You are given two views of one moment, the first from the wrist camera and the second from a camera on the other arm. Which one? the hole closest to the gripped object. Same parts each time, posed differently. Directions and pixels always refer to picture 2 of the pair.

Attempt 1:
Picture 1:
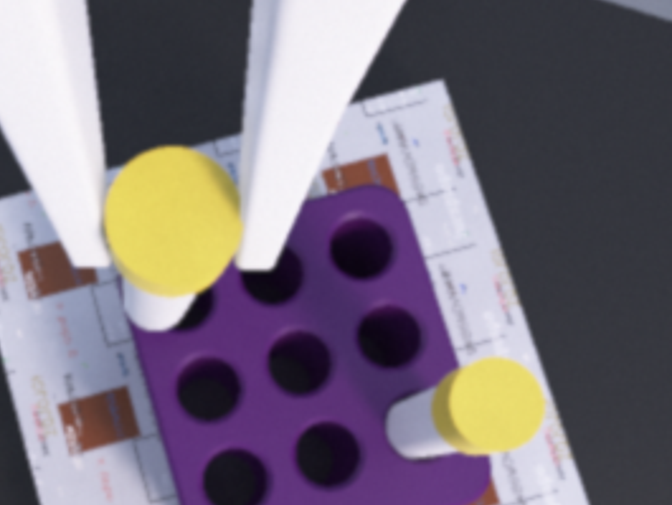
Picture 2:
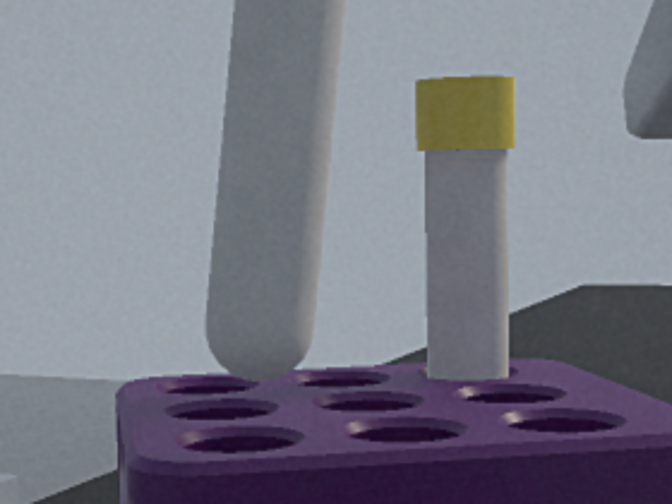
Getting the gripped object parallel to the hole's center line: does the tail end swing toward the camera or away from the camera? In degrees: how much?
toward, 3 degrees

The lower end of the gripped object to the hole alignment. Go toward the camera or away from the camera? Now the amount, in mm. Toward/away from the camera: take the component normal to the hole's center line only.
away, 7.9 mm
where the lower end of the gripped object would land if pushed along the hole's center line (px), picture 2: (256, 448)

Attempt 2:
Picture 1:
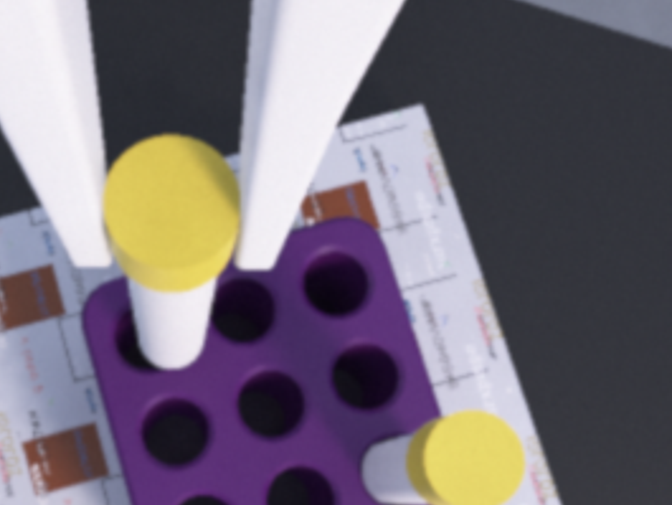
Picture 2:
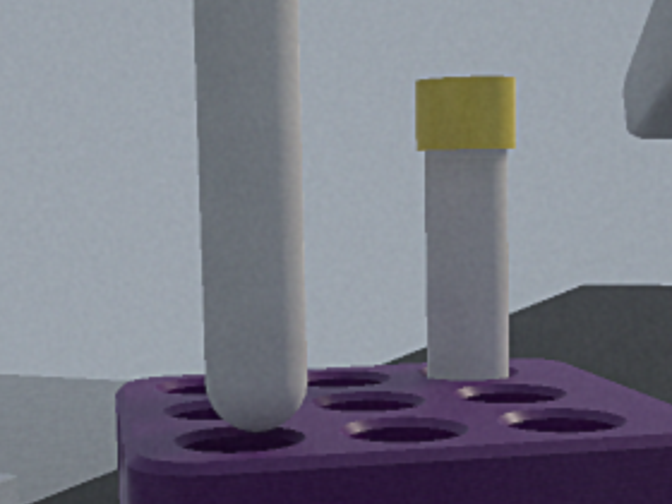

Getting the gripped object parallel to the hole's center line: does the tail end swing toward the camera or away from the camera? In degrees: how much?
toward, 1 degree

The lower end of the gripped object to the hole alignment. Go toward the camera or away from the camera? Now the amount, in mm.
toward, 6.1 mm
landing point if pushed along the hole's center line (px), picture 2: (257, 430)

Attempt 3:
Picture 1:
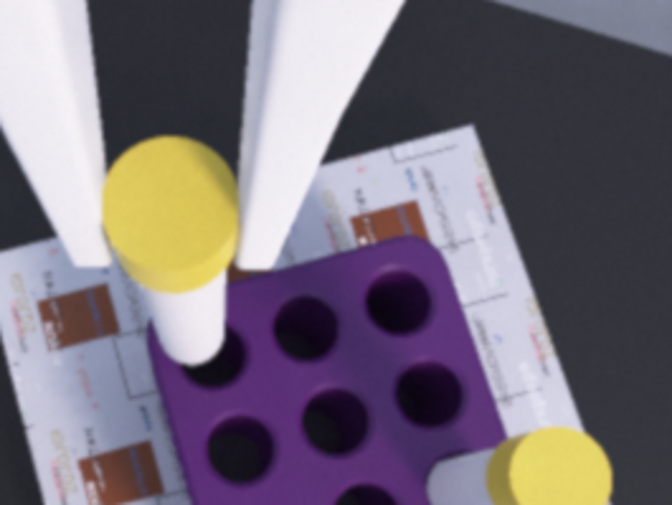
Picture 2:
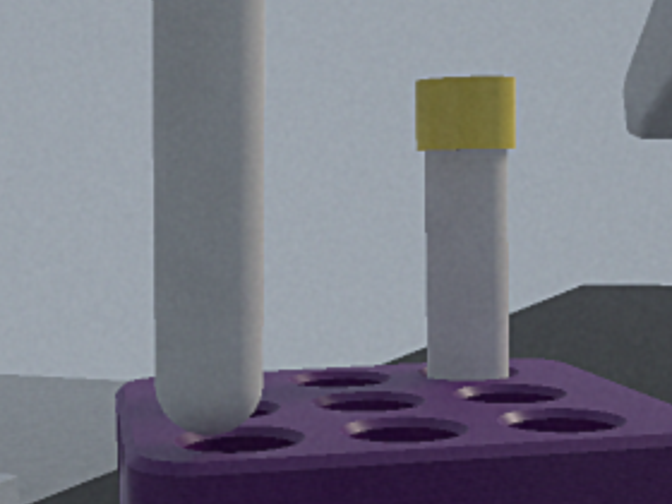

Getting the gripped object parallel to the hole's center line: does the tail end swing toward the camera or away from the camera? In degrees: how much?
away, 2 degrees

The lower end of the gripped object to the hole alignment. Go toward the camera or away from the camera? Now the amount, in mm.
away, 4.8 mm
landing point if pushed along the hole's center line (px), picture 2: (209, 446)

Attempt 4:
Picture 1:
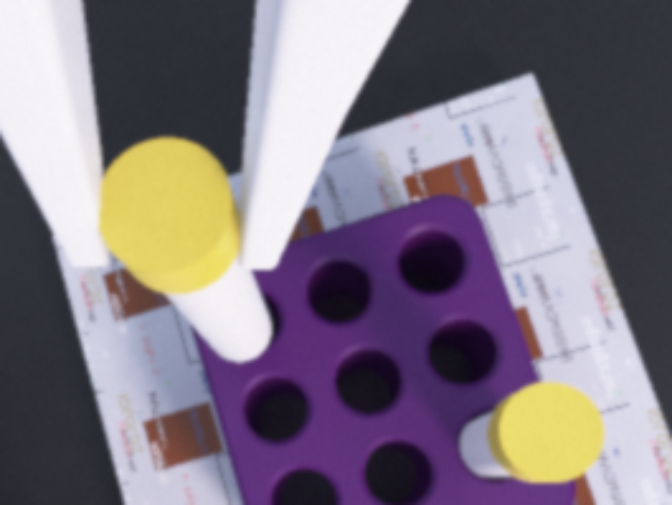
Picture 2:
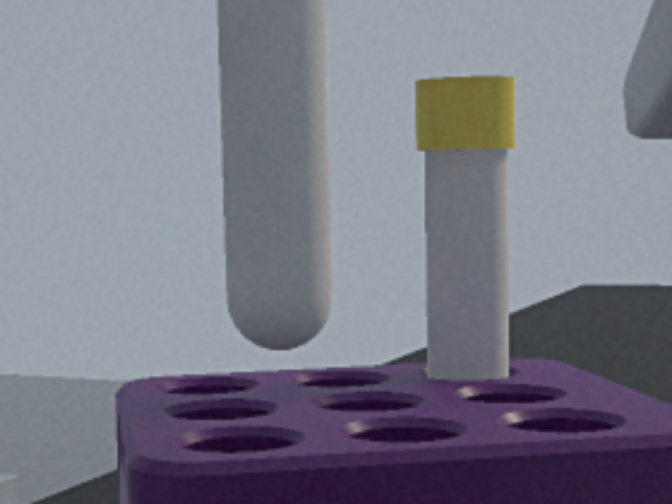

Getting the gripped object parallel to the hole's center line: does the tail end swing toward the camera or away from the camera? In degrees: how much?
0 degrees

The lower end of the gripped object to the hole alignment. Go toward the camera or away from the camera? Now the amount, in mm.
away, 1.3 mm
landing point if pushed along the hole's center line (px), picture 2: (283, 438)
